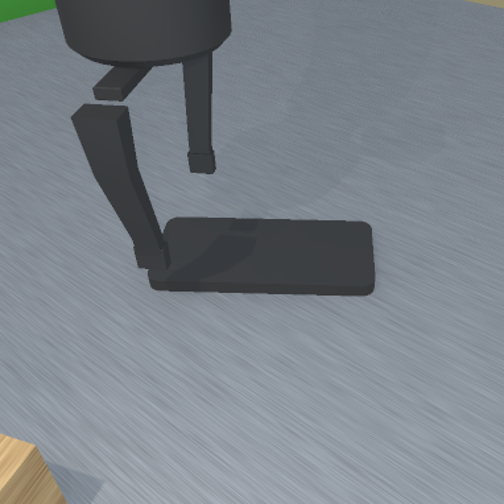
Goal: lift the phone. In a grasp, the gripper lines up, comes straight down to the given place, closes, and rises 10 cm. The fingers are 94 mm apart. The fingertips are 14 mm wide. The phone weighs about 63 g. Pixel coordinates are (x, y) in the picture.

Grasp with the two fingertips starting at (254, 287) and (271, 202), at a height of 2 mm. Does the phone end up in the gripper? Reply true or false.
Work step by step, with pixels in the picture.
Way in: a finger hits the phone at (265, 281).
Answer: false
